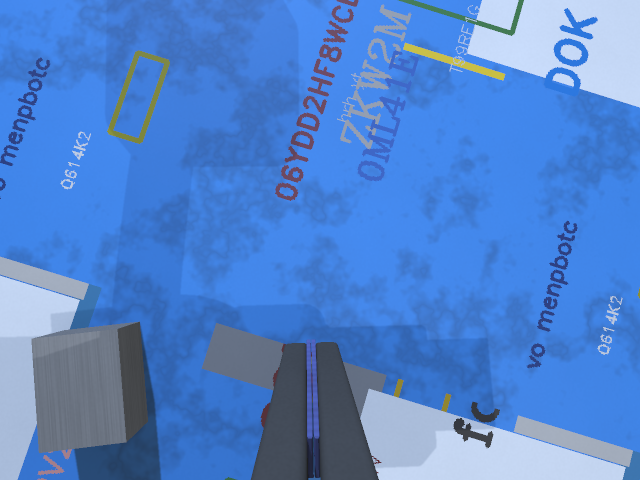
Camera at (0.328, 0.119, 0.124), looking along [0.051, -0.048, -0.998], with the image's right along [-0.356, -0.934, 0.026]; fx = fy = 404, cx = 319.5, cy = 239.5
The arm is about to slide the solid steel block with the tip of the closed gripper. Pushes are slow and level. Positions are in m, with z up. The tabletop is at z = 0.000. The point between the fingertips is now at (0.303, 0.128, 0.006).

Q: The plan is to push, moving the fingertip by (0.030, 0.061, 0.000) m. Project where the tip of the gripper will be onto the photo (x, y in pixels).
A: (70, 336)

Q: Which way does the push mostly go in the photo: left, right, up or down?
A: left

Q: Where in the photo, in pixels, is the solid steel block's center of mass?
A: (93, 382)

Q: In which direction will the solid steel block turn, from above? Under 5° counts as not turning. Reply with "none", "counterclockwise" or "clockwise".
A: counterclockwise
